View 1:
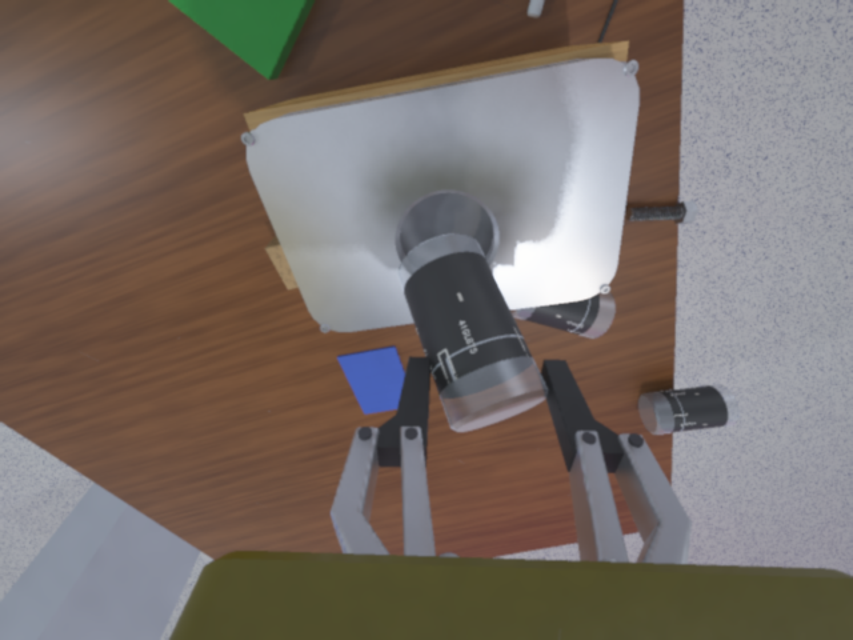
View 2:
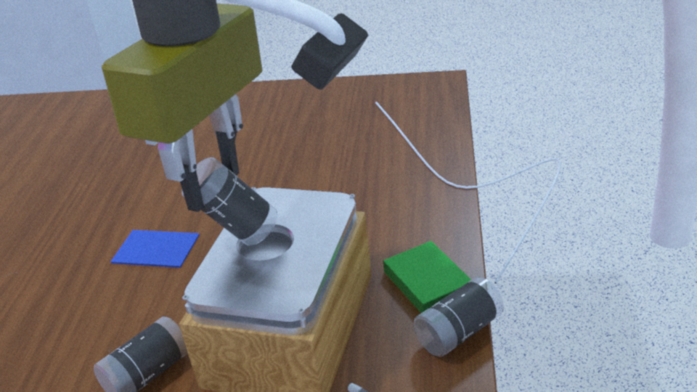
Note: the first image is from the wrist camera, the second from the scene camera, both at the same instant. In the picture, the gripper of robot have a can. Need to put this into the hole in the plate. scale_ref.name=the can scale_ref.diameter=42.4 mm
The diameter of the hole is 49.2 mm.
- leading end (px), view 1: (438, 260)
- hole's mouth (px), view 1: (447, 242)
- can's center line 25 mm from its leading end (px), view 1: (455, 303)
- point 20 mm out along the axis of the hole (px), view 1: (449, 260)
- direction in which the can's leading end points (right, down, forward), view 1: [-0.32, -0.86, 0.40]
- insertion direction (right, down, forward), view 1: [-0.02, -0.57, 0.82]
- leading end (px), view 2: (261, 227)
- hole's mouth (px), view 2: (265, 241)
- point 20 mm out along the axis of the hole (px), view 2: (261, 224)
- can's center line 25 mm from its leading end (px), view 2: (242, 211)
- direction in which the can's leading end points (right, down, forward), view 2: [0.64, 0.57, 0.52]
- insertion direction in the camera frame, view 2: [0.10, 0.81, 0.58]
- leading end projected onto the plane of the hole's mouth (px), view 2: (263, 237)
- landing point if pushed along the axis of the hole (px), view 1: (437, 250)

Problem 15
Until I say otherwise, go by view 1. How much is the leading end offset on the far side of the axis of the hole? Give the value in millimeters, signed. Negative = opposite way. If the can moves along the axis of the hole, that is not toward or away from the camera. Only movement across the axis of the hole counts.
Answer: 4

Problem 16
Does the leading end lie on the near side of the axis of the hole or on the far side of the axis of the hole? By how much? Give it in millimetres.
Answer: 4 mm to the far side

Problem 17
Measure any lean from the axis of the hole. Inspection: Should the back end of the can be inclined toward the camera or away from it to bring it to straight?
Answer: The back end should be inclined 31° toward the camera.

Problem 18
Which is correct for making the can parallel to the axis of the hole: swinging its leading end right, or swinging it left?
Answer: right

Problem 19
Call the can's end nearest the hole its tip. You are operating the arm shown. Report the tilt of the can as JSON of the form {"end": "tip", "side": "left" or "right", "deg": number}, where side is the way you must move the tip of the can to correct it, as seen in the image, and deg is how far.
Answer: {"end": "tip", "side": "right", "deg": 16}

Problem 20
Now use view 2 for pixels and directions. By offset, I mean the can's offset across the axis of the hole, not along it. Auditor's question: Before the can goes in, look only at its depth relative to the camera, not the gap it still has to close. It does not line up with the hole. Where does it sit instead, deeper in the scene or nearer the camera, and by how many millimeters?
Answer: Deeper in the scene, 6 mm
